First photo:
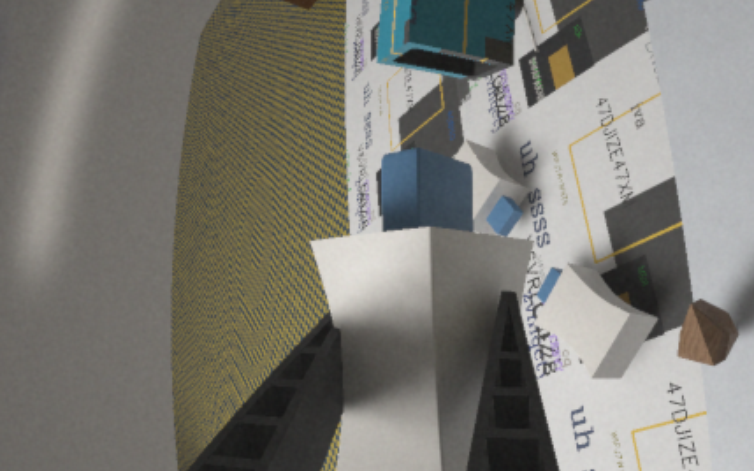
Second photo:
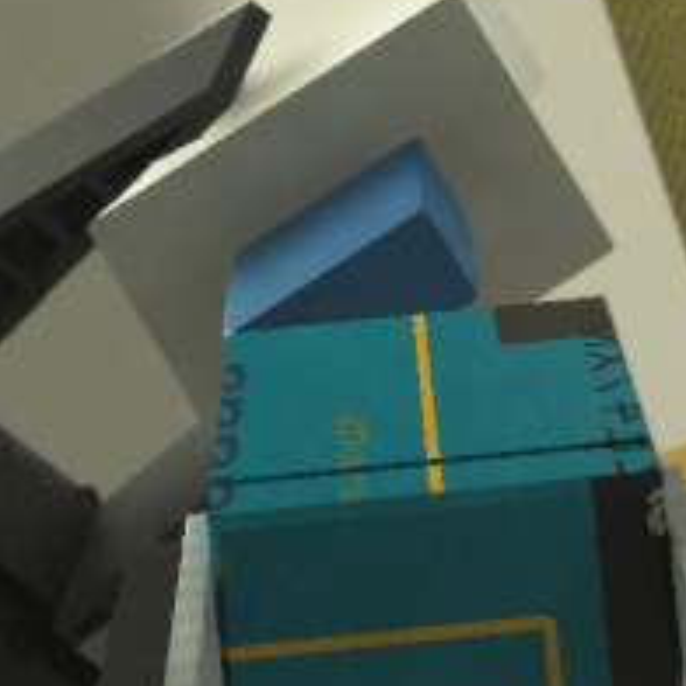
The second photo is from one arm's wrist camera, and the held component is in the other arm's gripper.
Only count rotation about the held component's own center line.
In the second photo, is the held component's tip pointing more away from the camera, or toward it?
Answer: Toward
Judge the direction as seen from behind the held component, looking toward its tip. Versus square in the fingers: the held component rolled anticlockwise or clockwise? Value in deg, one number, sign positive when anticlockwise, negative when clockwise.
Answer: 21
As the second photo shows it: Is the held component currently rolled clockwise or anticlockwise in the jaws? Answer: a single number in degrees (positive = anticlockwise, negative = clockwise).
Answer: -21
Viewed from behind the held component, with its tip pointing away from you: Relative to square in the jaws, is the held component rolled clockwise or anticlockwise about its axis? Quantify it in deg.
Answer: Anticlockwise, 21 degrees
